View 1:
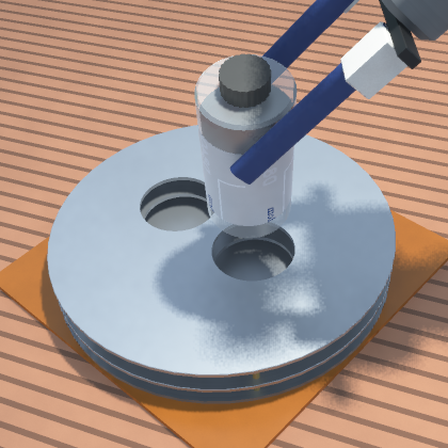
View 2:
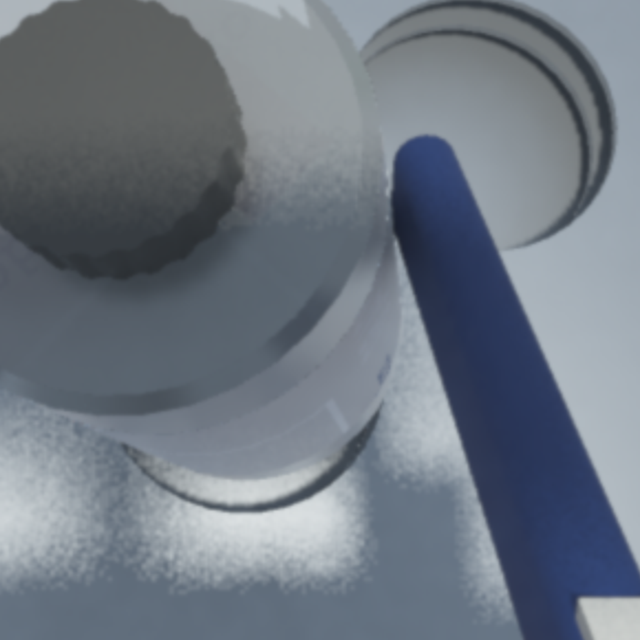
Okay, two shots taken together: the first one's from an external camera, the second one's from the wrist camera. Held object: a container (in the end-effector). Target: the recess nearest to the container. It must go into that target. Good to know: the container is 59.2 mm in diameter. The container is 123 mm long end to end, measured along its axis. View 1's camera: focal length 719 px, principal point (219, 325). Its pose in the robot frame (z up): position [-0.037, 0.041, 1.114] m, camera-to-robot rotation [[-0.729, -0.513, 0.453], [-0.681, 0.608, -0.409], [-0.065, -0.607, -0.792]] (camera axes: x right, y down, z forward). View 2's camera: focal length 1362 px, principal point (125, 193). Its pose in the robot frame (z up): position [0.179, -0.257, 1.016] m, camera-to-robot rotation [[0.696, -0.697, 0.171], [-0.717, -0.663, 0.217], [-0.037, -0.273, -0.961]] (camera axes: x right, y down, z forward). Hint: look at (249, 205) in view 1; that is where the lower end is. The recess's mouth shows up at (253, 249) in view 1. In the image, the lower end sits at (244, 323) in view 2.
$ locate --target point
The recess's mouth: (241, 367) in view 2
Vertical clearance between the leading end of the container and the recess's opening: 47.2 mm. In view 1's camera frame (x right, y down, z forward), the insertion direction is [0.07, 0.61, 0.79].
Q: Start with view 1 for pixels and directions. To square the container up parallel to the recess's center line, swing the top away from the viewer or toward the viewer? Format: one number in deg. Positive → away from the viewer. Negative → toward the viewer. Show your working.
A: If it were straight, the container would be seen about 47° from end-on
It's seen about 37° from end-on
Its top leans 47 - 37 = 10° toward the viewer, so its lower end points away from the viewer
=> 10
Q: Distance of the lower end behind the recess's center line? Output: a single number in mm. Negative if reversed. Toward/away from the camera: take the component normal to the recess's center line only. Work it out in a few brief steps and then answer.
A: Lower end at (249, 205), recess at (253, 249)
Gap along the axis ≈ 47.2 mm
Pushed straight in, it lands at (251, 251)
Its miss has a component of 1.5 px toward the viewer
Scale that way ≈ 0.96 px/mm
Offset = 1.5 / 0.96 = 1.6 mm
=> -1.6
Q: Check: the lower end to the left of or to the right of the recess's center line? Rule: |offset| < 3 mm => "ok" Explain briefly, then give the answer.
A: Lower end at (249, 205), recess at (253, 249)
Gap along the axis ≈ 47.2 mm
Pushed straight in, it lands at (251, 251)
Its miss has a component of 1.9 px to the left
Scale that way ≈ 1.31 px/mm
Offset = 1.9 / 1.31 = 1.5 mm
=> ok
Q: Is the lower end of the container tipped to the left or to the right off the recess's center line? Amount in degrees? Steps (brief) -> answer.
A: Lower end at (249, 205)
50 mm back along its center line: (247, 158)
If it were straight, that would be at (246, 148)
The difference has a component of 0.4 px to the right
At about 1.54 px/mm, that's 0.4 / 1.54 = 0.3 mm
Its top leans asin(0.3 / 50) = 0° that way
=> 0°
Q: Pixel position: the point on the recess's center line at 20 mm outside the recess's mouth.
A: (252, 230)
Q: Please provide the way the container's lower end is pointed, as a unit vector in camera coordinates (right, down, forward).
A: [0.06, 0.46, 0.89]
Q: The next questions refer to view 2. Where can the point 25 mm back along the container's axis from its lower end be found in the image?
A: (225, 298)
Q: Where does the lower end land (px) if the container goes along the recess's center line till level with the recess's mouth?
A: (234, 361)
